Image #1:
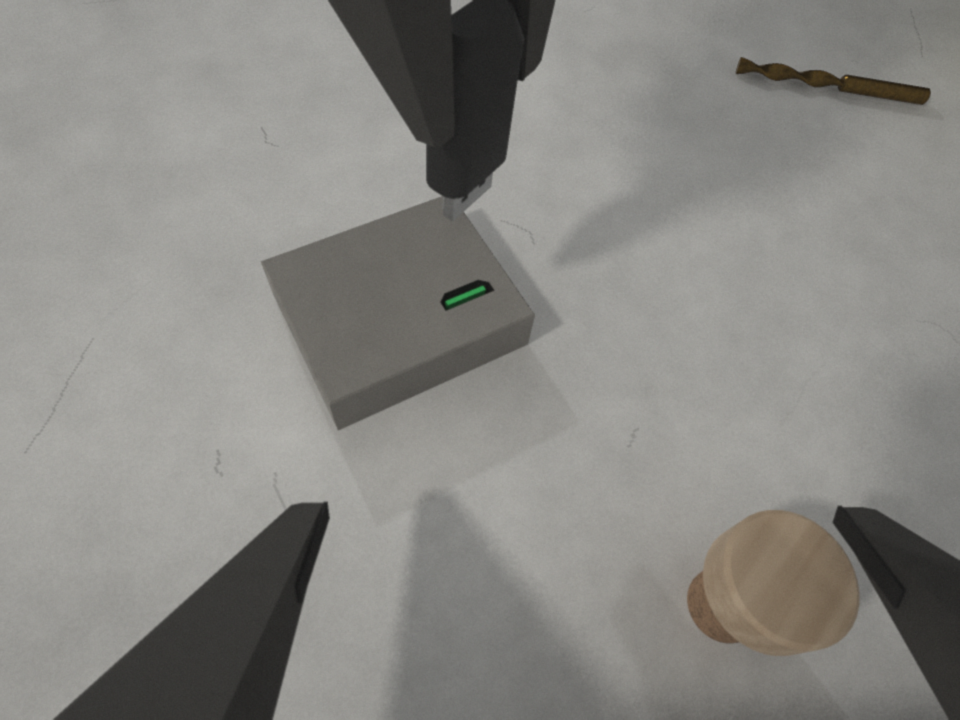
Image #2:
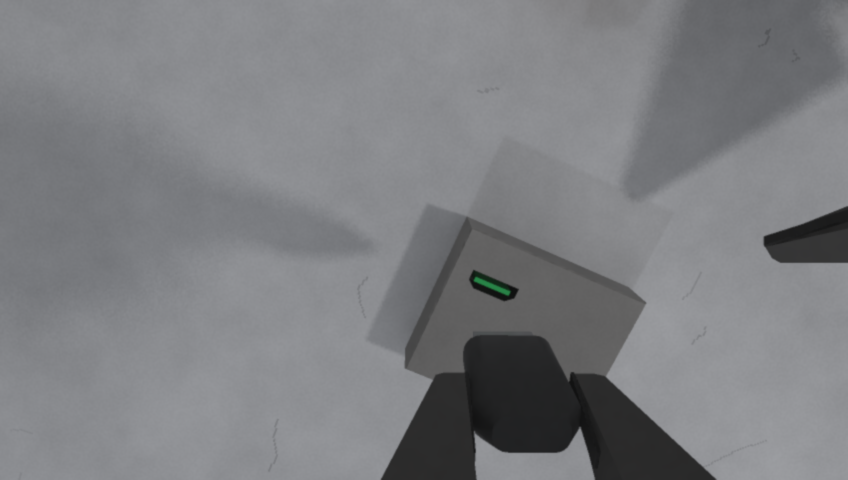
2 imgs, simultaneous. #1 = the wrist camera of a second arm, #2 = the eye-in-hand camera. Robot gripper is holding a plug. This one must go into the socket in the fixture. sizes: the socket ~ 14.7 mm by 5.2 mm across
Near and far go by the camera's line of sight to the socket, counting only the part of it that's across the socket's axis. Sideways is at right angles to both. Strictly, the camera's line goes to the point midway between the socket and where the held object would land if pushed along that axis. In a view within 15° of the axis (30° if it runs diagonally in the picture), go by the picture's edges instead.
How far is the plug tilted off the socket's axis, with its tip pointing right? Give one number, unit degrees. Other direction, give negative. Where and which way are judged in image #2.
1
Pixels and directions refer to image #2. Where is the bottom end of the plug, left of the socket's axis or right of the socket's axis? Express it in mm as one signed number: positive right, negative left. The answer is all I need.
-2.7
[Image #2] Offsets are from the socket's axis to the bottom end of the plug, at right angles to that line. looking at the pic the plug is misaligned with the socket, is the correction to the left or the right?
to the right
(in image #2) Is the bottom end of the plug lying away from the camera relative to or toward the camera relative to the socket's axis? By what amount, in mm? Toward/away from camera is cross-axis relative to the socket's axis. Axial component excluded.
Away, 2.4 mm
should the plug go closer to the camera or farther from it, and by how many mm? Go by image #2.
closer to the camera, 2.4 mm
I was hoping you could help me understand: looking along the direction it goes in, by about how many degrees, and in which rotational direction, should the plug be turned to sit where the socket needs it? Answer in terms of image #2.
24° clockwise
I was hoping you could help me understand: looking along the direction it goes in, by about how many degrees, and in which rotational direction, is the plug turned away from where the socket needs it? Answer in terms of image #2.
24° counterclockwise
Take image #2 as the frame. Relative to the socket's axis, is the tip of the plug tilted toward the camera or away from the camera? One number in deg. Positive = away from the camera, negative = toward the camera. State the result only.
1
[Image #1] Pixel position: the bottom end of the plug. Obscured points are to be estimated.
(464, 199)
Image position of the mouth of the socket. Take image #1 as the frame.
(465, 293)
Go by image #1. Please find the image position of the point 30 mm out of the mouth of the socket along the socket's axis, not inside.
(471, 214)
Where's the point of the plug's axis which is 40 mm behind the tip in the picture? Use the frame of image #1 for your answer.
(478, 29)
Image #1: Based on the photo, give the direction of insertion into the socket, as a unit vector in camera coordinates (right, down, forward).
[-0.06, 0.49, 0.87]
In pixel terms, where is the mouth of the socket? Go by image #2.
(492, 287)
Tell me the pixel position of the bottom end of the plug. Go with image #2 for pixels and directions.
(501, 339)
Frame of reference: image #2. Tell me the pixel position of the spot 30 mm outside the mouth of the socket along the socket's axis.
(508, 325)
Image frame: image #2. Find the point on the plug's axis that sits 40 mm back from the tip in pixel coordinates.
(529, 427)
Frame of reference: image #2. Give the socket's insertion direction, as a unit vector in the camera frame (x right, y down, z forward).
[-0.02, -0.23, 0.97]
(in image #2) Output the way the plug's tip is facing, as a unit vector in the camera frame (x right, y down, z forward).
[0.01, -0.22, 0.98]
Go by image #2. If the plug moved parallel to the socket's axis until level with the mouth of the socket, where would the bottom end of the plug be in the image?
(486, 297)
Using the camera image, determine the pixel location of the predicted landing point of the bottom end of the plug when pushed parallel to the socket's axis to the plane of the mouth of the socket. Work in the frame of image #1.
(459, 283)
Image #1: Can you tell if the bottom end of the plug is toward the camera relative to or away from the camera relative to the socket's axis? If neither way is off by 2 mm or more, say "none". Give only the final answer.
Away
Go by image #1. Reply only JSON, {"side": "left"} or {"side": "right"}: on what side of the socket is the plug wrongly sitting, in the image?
{"side": "left"}
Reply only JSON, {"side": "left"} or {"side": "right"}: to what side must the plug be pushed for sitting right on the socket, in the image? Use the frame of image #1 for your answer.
{"side": "right"}
